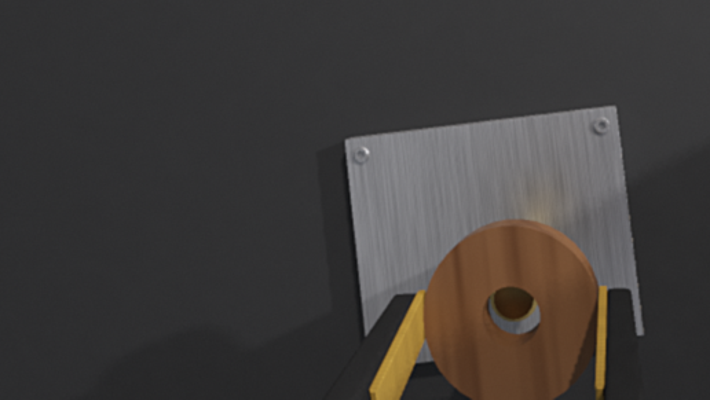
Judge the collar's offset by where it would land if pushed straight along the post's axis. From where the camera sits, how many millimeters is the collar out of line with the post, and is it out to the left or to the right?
1.1 mm, to the right
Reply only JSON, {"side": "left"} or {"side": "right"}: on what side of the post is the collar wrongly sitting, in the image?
{"side": "right"}
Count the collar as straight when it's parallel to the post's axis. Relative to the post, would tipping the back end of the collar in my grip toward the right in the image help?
Yes
